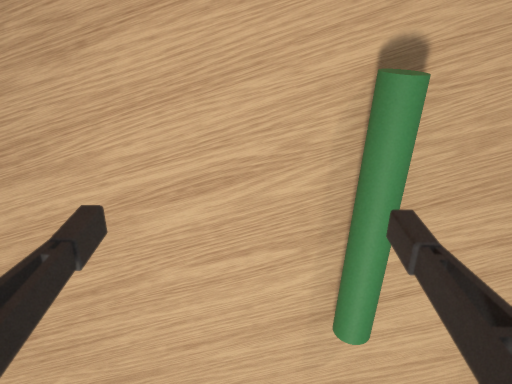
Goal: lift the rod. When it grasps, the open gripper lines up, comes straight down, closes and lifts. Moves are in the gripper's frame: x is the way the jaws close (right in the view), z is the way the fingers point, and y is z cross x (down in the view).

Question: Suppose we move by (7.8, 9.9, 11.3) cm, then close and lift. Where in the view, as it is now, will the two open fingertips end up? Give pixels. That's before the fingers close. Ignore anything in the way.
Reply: (294, 268) and (427, 270)

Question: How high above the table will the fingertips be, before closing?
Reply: 1.0 cm

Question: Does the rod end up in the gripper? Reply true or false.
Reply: true
